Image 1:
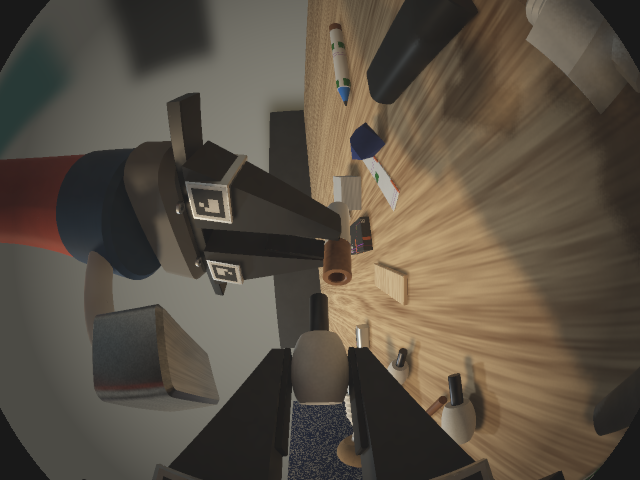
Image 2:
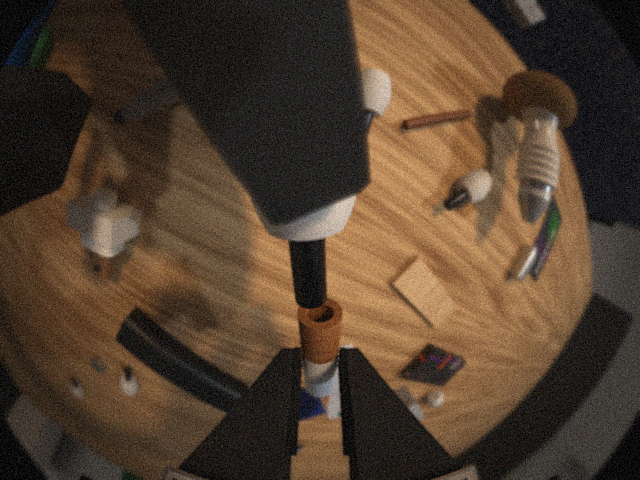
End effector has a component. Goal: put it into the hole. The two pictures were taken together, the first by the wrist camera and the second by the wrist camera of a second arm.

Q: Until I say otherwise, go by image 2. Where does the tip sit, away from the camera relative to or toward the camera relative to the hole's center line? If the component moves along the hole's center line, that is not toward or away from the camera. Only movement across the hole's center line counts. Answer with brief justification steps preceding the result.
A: Image 2: tip at (311, 299), hole at (319, 311)
Image 1: tip at (318, 297), hole at (337, 277)
Let g be the gap along the axis, d the offset away from image 2's camera, and s the offset to the right in image 2
s ≈ -1.9 mm
In image 2 it looks 2.6 mm out along the axis: 0.7 g + 0.72 d + 0.02 s = 2.6
In image 1 it looks -6.3 mm across the axis (right is positive): 0.98 d - 0.2 s = -6.3
Solving: g = 10.8 mm, d = -6.8 mm
Answer: toward
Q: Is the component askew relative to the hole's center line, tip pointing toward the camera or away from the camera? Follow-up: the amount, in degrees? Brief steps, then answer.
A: Tip at (311, 299)
10 mm back along its center line: (307, 254)
If it were straight, that would be at (309, 256)
The difference has a component of 2.1 px away from the camera
At about 2.97 px/mm, that's 2.1 / 2.97 = 0.7 mm
Its back end leans asin(0.7 / 10) = 4° that way, so its tip points toward the camera
Answer: 4 degrees toward
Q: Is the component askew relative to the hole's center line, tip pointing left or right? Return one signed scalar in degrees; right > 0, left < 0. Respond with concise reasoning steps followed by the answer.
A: Tip at (311, 299)
10 mm back along its center line: (307, 254)
If it were straight, that would be at (309, 256)
The difference has a component of 2.3 px left
At about 5.73 px/mm, that's 2.3 / 5.73 = 0.4 mm
Its back end leans asin(0.4 / 10) = 2° that way, so its tip points right
Answer: 2
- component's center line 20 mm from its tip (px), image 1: (319, 351)
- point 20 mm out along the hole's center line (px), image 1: (336, 325)
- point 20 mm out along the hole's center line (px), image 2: (319, 241)
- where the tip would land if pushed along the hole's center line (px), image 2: (312, 332)
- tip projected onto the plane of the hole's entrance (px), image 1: (320, 272)
